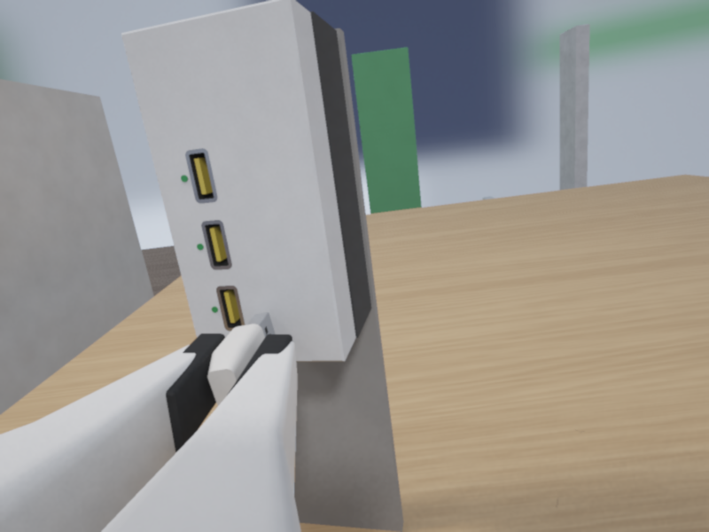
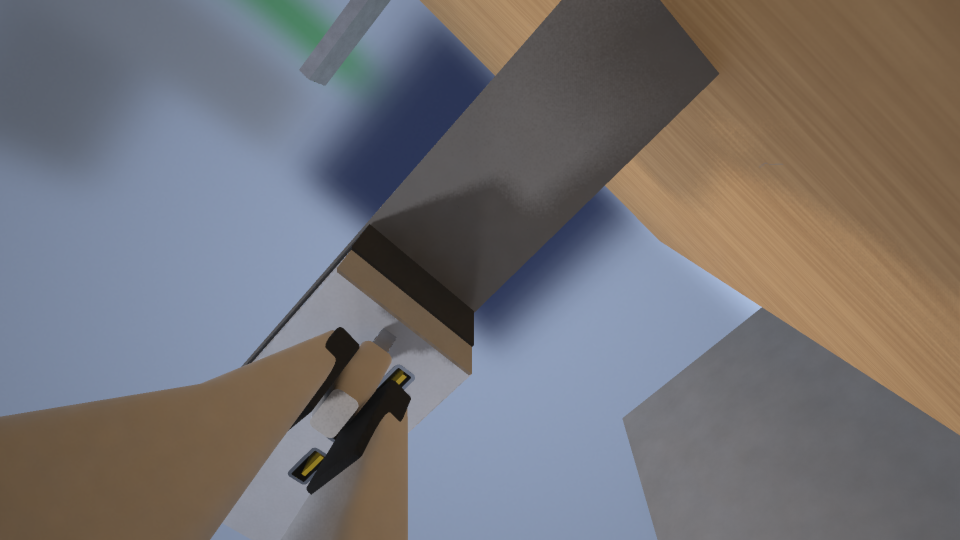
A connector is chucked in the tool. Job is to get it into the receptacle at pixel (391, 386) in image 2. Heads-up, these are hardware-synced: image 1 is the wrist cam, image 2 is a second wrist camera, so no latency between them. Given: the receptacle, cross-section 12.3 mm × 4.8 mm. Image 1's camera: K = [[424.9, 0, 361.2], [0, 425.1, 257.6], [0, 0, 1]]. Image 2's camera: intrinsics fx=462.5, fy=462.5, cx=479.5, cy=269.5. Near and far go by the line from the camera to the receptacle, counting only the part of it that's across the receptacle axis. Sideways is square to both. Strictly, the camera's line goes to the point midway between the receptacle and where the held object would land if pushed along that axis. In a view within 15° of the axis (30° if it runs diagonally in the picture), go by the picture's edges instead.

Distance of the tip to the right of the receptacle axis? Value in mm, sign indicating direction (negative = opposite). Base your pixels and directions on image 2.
-6.6

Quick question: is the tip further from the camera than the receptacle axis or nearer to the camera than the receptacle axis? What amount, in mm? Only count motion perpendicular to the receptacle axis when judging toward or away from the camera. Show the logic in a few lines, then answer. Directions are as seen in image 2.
Image 2: tip at (377, 348), receptacle at (391, 386)
Image 1: tip at (267, 331), receptacle at (230, 308)
Let g be the gap along the axis, d the offset away from image 2's camera, and s the offset to the right in image 2
s ≈ -6.6 mm
In image 2 it looks -8.8 mm out along the axis: 0.59 g + 0.81 d + 0.03 s = -8.8
In image 1 it looks 11.8 mm across the axis (down is positive): -0.99 d - 0.15 s = 11.8
Solving: g = 0.4 mm, d = -10.9 mm
So: 10.9 mm nearer

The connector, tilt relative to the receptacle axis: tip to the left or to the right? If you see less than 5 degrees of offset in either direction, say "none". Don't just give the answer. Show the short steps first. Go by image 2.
Tip at (377, 348)
30 mm back along its center line: (335, 411)
If it were straight, that would be at (350, 422)
The difference has a component of 17.2 px to the left
At about 4.9 px/mm, that's 17.2 / 4.9 = 3.5 mm
Its rear end leans asin(3.5 / 30) = 7° that way, so its tip points to the right
So: right

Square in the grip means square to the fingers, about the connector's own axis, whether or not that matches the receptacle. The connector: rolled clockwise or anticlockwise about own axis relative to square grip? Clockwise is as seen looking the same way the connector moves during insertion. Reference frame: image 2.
anticlockwise

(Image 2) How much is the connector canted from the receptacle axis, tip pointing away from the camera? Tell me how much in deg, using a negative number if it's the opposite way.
3

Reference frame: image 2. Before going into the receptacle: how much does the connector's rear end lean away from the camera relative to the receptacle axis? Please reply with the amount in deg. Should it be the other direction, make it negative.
-3

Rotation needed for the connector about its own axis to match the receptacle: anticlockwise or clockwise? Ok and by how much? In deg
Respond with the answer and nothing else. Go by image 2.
6 degrees clockwise

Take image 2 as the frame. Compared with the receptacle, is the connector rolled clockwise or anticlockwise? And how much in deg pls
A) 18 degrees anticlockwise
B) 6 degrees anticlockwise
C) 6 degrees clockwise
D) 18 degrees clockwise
B
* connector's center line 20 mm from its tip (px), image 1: (243, 366)
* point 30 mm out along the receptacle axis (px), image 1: (166, 360)
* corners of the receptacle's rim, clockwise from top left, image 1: (219, 289), (234, 288), (242, 327), (227, 327)
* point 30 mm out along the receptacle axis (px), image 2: (368, 467)
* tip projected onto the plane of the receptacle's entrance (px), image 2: (378, 347)
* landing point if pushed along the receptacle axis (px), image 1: (267, 330)

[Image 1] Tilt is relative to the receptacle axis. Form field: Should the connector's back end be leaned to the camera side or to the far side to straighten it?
The back end should be leaned 6° to the far side.

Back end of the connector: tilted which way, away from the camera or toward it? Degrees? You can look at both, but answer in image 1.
Toward the camera, 6°
